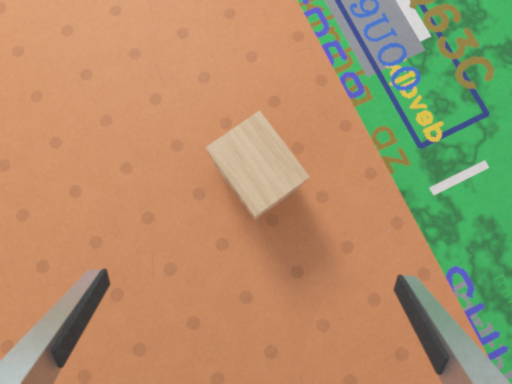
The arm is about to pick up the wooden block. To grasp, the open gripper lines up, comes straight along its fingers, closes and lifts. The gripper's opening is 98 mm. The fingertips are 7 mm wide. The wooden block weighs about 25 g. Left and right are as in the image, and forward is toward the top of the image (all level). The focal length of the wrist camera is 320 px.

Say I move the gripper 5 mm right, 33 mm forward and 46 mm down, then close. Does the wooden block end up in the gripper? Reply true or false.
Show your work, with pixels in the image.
Open fingertips: (165, 196) and (361, 200)
Their height above the table: 16 mm
Way in: clear.
The fingers overlap it by 22 mm from their tips.
They meet a corner or a slope.
That's too steep for friction to hold.
Answer: false

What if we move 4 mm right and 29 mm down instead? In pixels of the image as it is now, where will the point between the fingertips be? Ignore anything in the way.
(262, 269)

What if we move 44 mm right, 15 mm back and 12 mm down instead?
(370, 314)

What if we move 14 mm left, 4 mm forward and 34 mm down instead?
(221, 259)

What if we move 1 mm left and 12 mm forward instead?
(248, 244)

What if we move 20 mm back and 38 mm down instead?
(252, 312)
